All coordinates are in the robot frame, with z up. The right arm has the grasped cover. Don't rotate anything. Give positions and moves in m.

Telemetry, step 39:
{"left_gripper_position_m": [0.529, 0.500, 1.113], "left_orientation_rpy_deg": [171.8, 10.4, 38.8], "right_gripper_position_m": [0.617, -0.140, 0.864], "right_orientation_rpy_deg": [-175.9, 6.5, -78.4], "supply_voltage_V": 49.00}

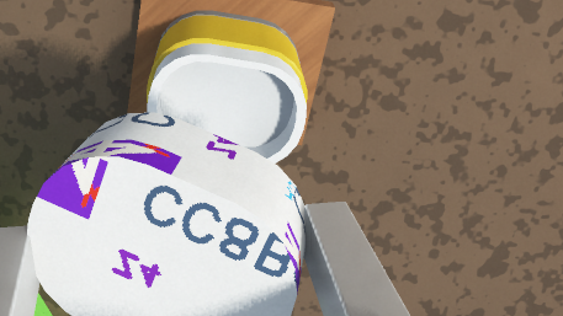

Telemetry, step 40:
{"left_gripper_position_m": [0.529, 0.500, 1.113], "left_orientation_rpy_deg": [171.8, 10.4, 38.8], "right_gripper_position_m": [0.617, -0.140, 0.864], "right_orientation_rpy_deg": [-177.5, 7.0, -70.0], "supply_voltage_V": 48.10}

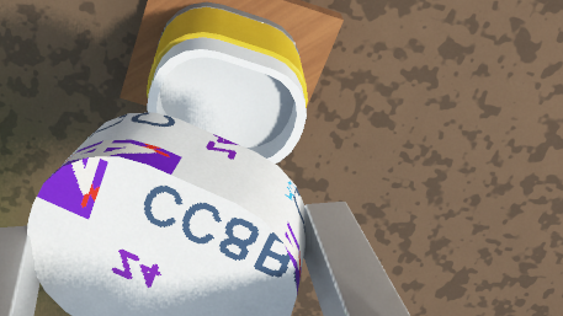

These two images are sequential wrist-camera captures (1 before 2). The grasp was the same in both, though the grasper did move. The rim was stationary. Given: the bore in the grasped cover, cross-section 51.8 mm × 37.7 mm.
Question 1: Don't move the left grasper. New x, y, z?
[0.529, 0.500, 1.113]
